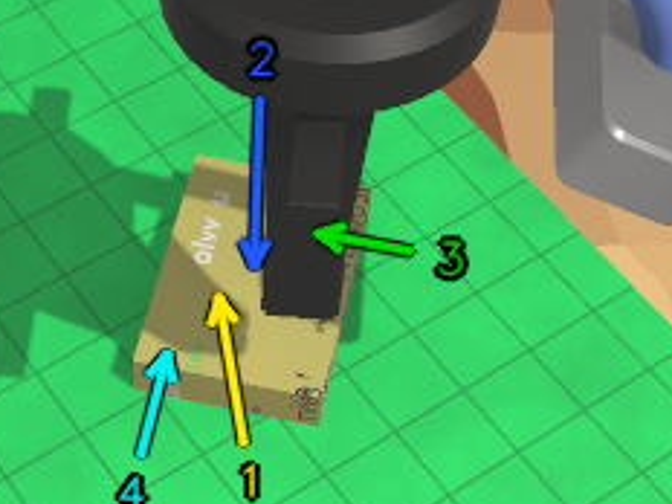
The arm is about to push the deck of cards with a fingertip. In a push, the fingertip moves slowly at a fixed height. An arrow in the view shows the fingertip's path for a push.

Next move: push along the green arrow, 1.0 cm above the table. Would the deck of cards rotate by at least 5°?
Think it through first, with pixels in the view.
The push goes from (410, 251) to (318, 233).
In the view, it goes mostly left.
The center of mass is at (256, 286).
The push's line passes above the center of mass.
Pushing left, above the center of mass, turns it counterclockwise.
Answer: Yes.
